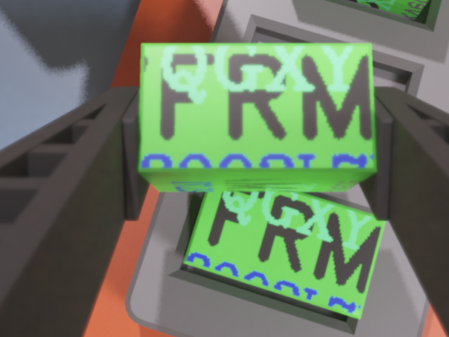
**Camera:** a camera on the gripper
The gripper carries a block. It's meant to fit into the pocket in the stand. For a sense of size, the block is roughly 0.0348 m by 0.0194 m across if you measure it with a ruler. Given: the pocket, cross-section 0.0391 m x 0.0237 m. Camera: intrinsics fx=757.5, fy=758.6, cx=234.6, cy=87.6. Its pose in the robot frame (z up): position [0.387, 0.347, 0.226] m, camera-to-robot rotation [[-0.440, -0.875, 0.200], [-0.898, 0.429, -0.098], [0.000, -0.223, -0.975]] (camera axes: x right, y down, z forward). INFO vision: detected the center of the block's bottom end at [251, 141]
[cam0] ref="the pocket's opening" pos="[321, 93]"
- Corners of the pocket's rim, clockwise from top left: [256, 23], [414, 70], [389, 165], [227, 116]
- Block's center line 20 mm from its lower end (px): [254, 122]
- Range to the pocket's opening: 17.9 cm
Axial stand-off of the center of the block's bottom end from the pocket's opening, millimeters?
Hard to tell when looking along the axis: probably 24 to 43 mm. A side view would settle it.
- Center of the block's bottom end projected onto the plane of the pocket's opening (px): [249, 161]
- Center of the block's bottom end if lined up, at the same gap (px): [338, 59]
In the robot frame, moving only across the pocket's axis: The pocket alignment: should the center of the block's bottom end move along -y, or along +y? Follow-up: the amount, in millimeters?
-y, 22 mm
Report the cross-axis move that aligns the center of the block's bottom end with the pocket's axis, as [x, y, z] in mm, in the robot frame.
[6.9, -22.4, 0.0]
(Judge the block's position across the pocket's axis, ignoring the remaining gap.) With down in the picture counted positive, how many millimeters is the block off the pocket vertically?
16 mm
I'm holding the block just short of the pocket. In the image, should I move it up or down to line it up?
up
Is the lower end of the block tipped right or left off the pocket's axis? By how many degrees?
0 deg
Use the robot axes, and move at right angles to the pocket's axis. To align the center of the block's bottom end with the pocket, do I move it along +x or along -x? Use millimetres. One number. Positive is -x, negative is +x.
-7
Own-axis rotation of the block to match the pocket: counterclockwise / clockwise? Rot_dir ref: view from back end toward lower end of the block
Clockwise
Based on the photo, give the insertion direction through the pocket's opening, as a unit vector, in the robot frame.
[0.00, 0.00, -1.00]
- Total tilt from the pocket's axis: 0 deg
